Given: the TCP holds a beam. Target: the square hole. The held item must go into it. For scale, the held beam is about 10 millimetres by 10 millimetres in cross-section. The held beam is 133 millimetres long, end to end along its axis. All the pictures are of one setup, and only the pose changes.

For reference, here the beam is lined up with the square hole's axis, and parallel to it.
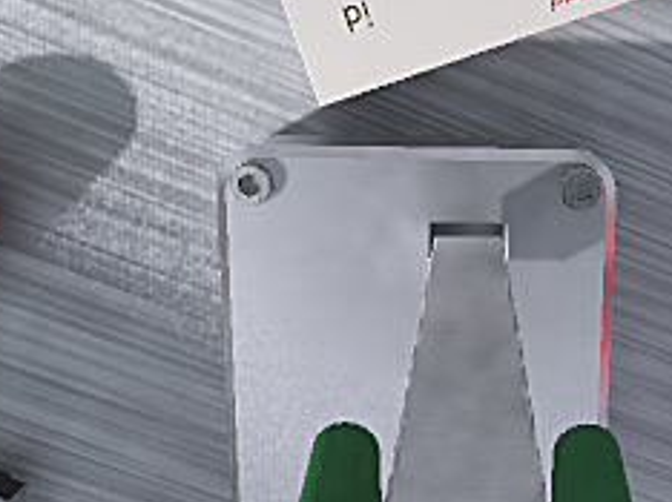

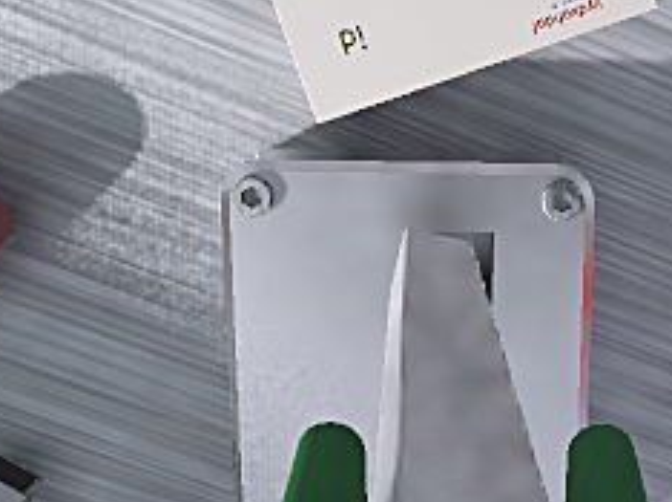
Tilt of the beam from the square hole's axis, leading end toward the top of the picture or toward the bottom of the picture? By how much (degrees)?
0°

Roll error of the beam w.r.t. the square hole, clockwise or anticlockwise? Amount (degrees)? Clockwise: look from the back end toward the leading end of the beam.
13° clockwise

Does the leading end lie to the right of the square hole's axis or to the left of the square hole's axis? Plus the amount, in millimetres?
3 mm left

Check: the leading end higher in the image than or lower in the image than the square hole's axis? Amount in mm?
4 mm higher

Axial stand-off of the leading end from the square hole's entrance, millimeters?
Can't tell exactly from nearly end-on: probably 12 to 32 mm. A look from the side would settle it.

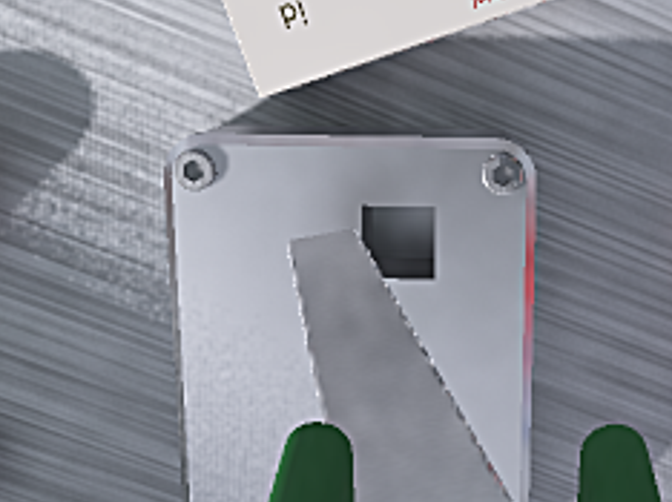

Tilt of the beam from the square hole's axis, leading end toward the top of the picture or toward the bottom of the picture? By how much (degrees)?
0°

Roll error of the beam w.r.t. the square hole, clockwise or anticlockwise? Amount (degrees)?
10° anticlockwise

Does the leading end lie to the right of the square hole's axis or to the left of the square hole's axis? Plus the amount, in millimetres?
9 mm left

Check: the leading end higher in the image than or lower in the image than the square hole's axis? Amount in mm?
0 mm

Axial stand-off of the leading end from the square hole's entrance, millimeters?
Can't tell exactly from nearly end-on: probably 16 to 36 mm. A look from the side would settle it.

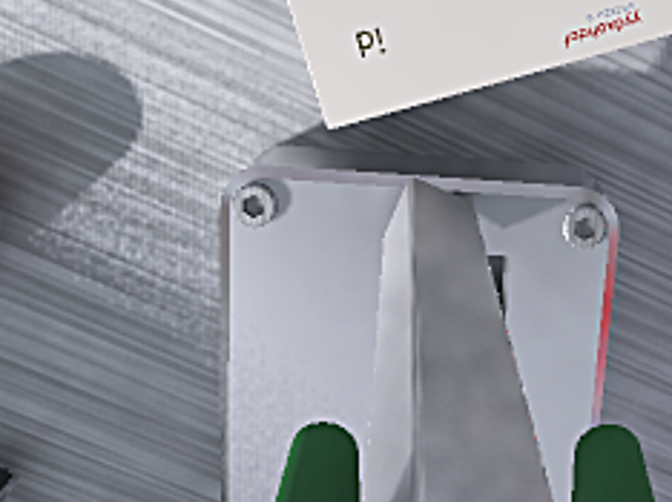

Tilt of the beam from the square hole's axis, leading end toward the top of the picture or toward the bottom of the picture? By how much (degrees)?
1° up

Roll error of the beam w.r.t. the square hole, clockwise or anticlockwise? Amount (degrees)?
20° clockwise

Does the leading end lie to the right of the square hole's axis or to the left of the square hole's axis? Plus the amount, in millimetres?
5 mm left

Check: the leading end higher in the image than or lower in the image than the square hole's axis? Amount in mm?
12 mm higher

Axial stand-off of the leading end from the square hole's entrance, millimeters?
Can't tell exactly from nearly end-on: probably 0 to 19 mm. A look from the side would settle it.

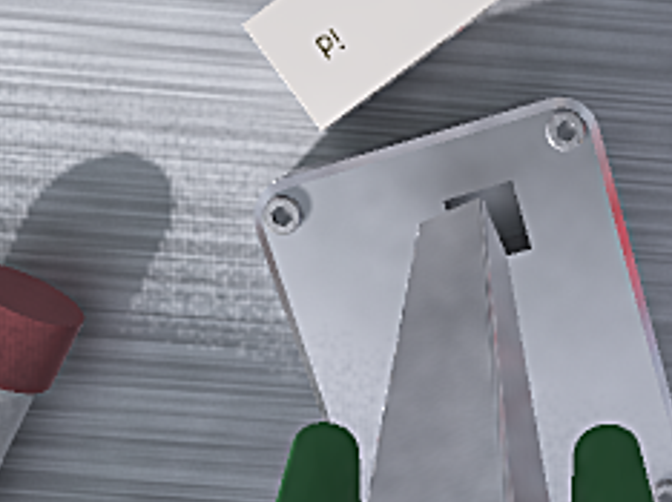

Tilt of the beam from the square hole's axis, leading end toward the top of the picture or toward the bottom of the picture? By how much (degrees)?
3° up

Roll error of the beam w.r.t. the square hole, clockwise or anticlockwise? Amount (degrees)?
7° anticlockwise

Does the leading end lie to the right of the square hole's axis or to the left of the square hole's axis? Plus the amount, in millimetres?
4 mm left

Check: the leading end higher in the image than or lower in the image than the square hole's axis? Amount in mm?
1 mm higher

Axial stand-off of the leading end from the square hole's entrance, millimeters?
Can't tell exactly from nearly end-on: probably 20 to 42 mm. A look from the side would settle it.

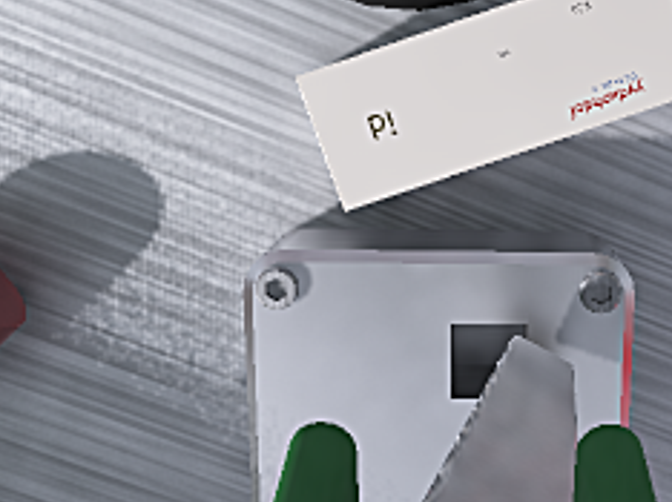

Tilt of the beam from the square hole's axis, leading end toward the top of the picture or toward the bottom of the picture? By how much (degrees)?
9° down

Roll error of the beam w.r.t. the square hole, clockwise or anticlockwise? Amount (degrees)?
27° clockwise

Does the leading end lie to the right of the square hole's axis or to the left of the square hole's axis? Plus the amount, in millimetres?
6 mm right

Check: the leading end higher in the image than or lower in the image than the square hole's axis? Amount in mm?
0 mm

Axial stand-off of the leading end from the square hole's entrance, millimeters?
Can't tell exactly from nearly end-on: probably 1 to 20 mm. A look from the side would settle it.
